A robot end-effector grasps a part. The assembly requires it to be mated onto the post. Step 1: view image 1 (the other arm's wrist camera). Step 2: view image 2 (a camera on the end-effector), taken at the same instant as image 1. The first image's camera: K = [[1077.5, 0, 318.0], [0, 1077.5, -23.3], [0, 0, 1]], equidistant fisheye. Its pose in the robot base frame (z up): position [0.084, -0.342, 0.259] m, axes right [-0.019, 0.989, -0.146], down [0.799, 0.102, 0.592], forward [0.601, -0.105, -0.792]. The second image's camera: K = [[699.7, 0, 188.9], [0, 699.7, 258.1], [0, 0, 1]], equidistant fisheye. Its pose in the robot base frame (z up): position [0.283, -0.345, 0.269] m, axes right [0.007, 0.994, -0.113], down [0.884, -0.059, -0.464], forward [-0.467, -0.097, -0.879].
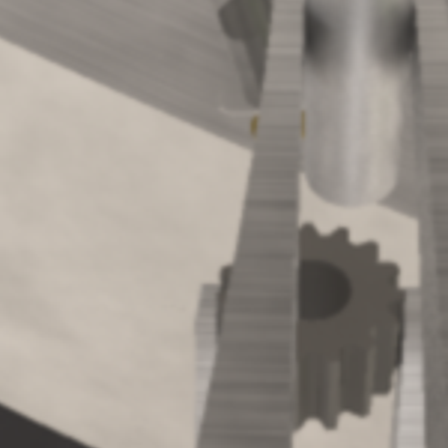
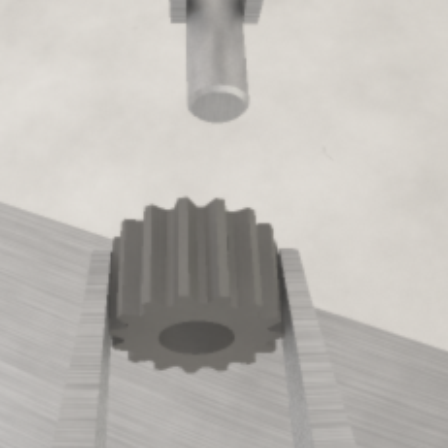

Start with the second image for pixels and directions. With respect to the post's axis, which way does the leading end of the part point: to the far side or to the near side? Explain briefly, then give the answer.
If it were straight, the part would be seen about 65° from end-on
It's seen about 57° from end-on
Its tail end leans 65 - 57 = 8° to the near side, so its leading end points to the far side
Final answer: Far side

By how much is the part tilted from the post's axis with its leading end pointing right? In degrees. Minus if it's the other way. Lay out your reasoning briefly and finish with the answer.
Leading end at [194, 246]
10 mm back along its center line: [195, 294]
If it were straight, that would be at [195, 297]
The difference has a component of 0.3 px right
At about 5.69 px/mm, that's 0.3 / 5.69 = 0.1 mm
Its tail end leans asin(0.1 / 10) = 1° that way, so its leading end points left
Final answer: -1

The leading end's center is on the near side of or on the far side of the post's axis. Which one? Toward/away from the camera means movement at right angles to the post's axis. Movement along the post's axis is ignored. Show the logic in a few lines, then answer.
The second image: leading end at [194, 246], post at [218, 107]
The first image: leading end at [310, 289], post at [350, 175]
Let g be the gap along the axis, d the offset away from the second image's camera, and s the offset to the right in the second image
s ≈ -5.4 mm
In the second image it looks 25.0 mm out along the axis: 0.8 g + 0.6 d + 0.01 s = 25.0
In the first image it looks 18.5 mm out along the axis: 0.63 g - 0.77 d + 0.01 s = 18.5
Solving: g = 30.6 mm, d = 0.9 mm
Final answer: Far side
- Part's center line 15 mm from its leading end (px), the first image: [310, 347]
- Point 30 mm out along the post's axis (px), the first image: [344, 294]
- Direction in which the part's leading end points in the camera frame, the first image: [0.01, -0.85, -0.53]
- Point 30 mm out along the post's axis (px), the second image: [223, 241]
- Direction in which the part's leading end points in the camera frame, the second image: [-0.01, -0.84, 0.54]
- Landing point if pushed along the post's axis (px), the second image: [192, 111]
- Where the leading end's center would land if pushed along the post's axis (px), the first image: [311, 167]

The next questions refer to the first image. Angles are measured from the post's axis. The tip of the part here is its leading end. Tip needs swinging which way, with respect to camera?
Toward the camera.

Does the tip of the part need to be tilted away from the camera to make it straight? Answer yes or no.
no
